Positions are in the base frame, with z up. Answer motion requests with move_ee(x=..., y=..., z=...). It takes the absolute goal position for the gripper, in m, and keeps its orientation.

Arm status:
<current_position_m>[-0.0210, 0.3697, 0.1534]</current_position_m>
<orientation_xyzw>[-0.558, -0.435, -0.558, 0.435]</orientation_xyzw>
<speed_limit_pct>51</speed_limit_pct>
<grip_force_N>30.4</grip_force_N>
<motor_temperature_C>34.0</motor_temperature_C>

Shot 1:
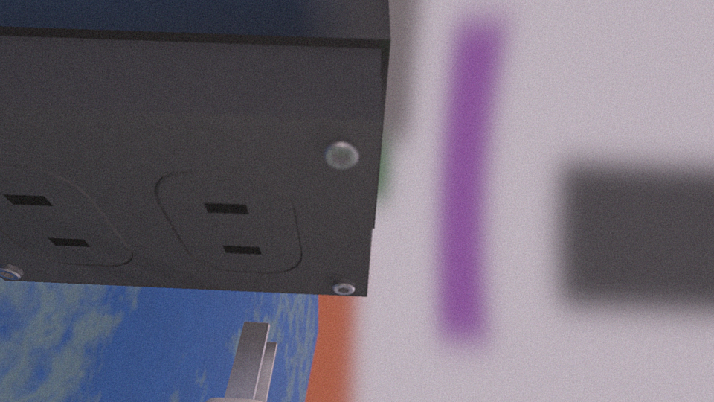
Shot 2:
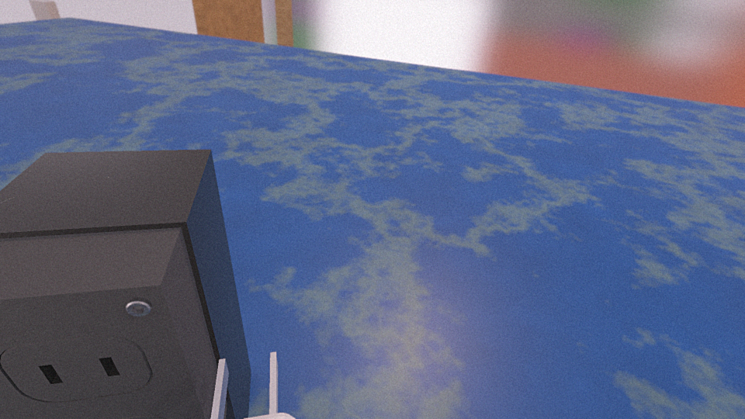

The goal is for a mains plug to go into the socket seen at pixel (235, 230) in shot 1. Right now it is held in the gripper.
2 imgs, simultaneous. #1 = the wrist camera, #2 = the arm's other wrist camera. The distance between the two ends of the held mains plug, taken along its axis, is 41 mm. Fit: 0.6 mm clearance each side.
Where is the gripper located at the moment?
[-0.0210, 0.3697, 0.1534]
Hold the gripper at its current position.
move_ee(x=-0.0210, y=0.3697, z=0.1534)
